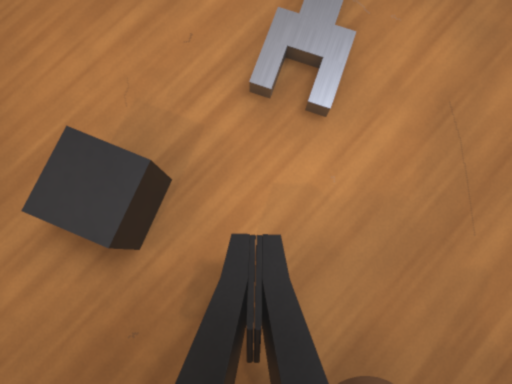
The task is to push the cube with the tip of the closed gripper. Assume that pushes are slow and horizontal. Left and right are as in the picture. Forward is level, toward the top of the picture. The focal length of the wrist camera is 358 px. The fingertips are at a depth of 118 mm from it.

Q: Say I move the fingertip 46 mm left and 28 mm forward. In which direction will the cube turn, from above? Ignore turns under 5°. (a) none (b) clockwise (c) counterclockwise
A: c
